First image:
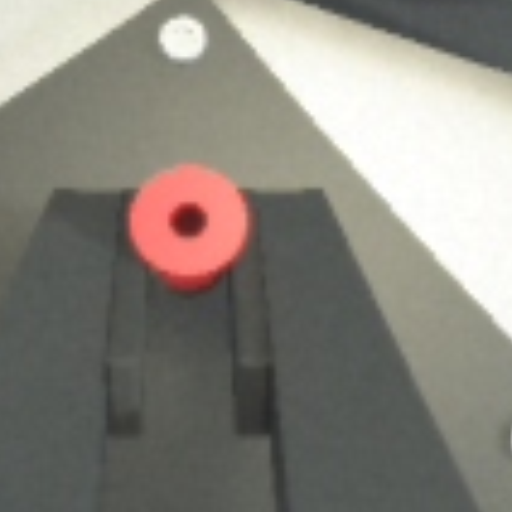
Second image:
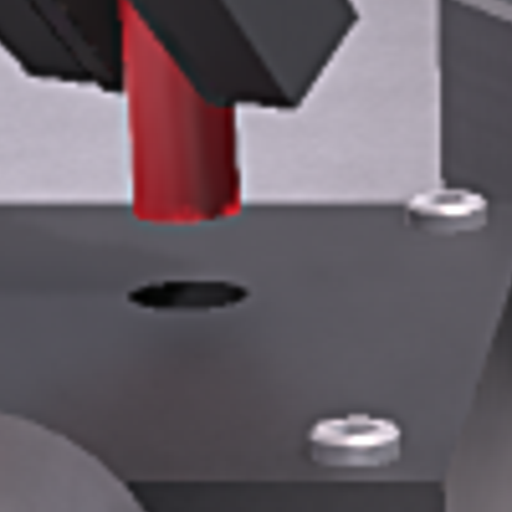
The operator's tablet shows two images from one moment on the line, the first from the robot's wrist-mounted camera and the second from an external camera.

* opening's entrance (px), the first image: (186, 262)
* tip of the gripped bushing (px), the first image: (188, 254)
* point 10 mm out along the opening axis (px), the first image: (191, 250)
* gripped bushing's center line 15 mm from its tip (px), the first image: (188, 233)
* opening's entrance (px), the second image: (188, 295)
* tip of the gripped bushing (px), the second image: (187, 211)
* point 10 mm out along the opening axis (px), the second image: (183, 136)
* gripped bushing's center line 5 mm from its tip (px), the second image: (182, 131)
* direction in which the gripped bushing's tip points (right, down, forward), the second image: [0.06, 0.99, 0.16]
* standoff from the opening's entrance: 5 mm
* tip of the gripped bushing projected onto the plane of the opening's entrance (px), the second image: (190, 294)
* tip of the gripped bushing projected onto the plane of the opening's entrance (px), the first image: (186, 260)
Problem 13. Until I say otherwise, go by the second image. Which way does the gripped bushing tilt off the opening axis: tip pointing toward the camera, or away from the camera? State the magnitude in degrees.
2° toward
